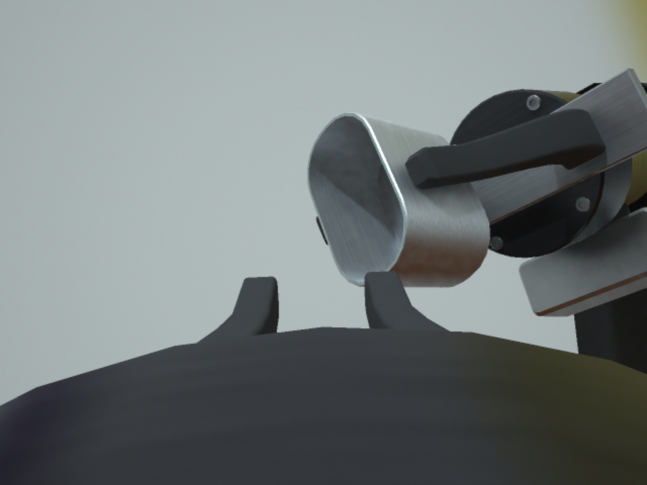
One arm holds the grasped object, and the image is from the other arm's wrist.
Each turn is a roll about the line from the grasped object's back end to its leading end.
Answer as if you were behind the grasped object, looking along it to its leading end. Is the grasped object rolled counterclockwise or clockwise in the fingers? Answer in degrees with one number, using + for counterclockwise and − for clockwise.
-11
